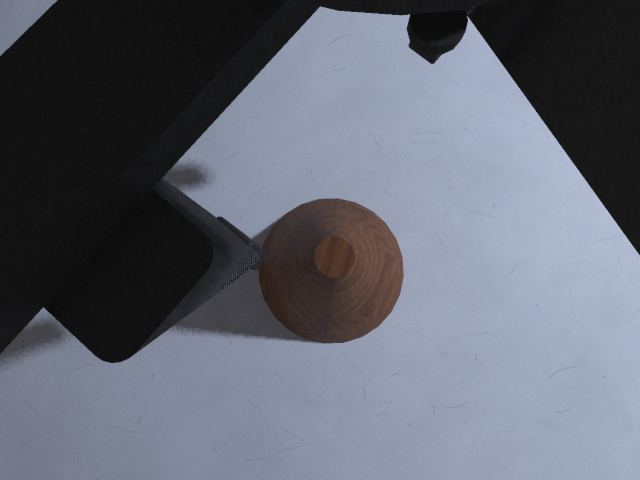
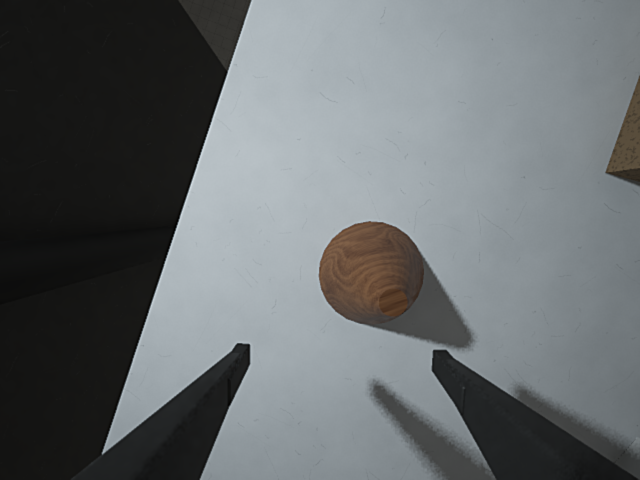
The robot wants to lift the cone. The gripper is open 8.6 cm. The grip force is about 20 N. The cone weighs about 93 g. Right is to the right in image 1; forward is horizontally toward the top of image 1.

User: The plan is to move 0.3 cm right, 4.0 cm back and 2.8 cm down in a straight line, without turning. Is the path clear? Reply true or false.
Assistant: true
